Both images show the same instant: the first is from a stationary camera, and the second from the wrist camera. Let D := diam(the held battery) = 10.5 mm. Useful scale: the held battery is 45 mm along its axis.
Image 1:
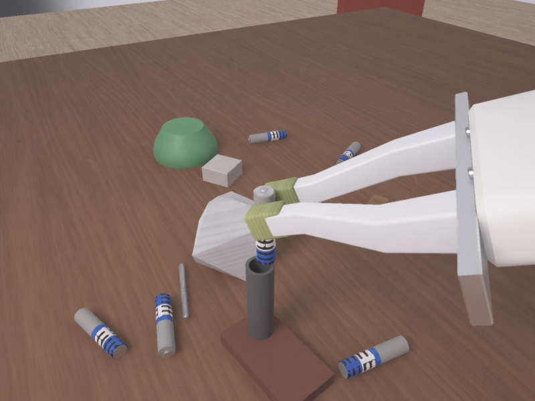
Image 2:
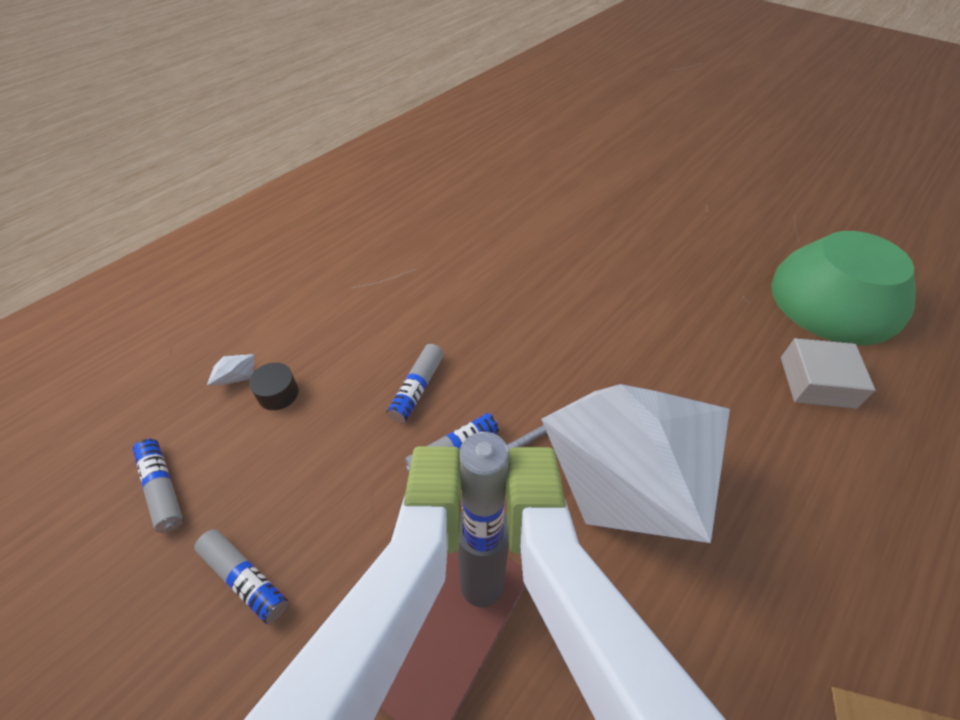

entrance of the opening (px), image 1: (259, 265)
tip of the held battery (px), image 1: (266, 258)
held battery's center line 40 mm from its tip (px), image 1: (264, 197)
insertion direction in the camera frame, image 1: [0.00, 0.82, 0.58]
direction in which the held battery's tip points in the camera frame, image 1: [0.02, 0.82, 0.57]
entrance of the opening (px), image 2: (483, 528)
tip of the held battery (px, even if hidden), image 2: (482, 533)
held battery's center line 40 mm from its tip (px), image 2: (484, 461)
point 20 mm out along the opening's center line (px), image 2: (484, 499)
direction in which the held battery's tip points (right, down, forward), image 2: [0.01, 0.65, 0.76]
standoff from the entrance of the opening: 6.2 mm
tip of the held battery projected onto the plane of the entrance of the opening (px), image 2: (482, 541)
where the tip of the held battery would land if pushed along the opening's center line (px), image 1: (266, 267)
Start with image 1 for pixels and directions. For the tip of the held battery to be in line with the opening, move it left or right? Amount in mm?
left, 3.6 mm
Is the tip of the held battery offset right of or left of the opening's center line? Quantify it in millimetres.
right, 3.6 mm
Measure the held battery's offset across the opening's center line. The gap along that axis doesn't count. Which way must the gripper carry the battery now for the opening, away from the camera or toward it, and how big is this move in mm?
Away from the camera, 1.5 mm.
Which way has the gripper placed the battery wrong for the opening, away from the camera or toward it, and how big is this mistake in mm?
Toward the camera, 1.5 mm.
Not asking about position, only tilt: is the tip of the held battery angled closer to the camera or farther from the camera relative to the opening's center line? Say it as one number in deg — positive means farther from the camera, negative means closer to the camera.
0
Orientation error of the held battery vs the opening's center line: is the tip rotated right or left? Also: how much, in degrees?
right, 1 degree
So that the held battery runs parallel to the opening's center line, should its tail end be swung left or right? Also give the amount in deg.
right, 1 degree
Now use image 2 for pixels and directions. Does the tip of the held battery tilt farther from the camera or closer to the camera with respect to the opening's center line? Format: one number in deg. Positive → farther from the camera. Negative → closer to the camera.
-1
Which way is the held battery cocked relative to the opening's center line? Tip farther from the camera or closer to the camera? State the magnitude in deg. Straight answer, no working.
closer, 1 degree
